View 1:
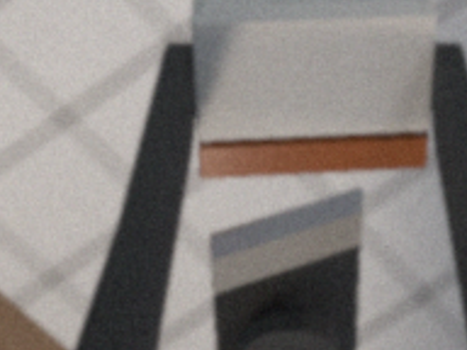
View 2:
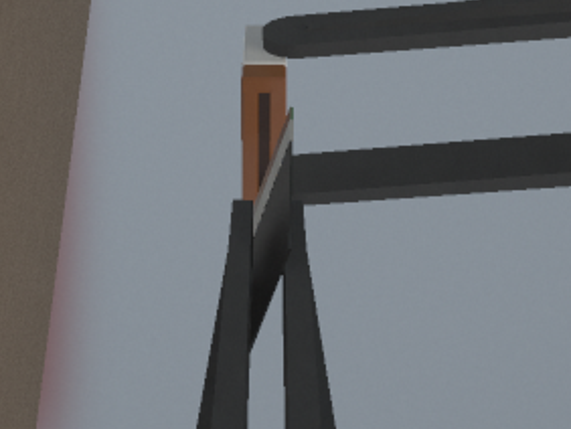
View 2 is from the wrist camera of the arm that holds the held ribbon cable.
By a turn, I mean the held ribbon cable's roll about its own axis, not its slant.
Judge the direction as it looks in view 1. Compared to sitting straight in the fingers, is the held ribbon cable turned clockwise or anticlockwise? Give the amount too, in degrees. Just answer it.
anticlockwise, 17.3°

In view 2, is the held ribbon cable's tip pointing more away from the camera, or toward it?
away

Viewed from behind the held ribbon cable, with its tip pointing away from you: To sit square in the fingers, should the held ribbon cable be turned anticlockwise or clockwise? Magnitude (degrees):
anticlockwise, 17.3°
